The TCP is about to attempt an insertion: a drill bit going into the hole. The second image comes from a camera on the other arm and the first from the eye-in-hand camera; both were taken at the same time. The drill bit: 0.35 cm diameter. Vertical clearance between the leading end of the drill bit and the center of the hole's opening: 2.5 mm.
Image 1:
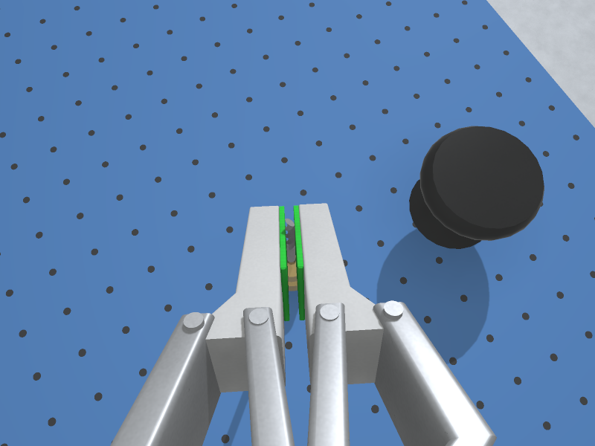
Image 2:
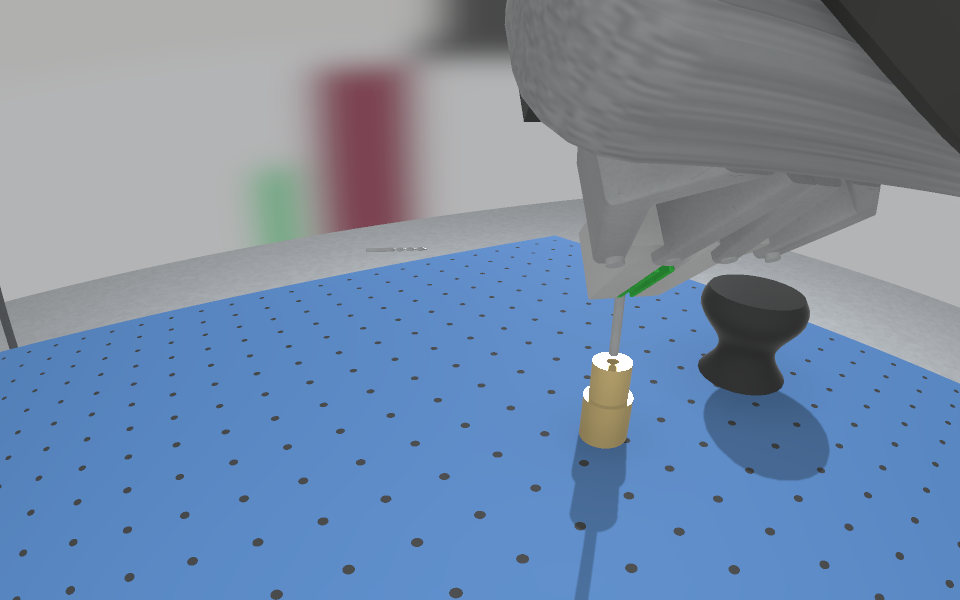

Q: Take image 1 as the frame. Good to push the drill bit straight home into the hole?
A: Yes. It's lined up and straight, so slide it straight in.
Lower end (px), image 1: (291, 258)
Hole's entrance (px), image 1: (291, 259)
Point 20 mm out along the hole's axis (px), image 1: (290, 249)
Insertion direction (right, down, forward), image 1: [-0.02, 0.30, 0.95]
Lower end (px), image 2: (613, 354)
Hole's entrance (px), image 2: (612, 361)
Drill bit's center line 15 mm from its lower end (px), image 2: (618, 315)
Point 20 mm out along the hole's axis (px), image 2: (618, 309)
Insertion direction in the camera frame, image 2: [0.01, 0.93, 0.36]
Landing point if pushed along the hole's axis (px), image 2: (612, 361)
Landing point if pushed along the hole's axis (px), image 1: (291, 259)
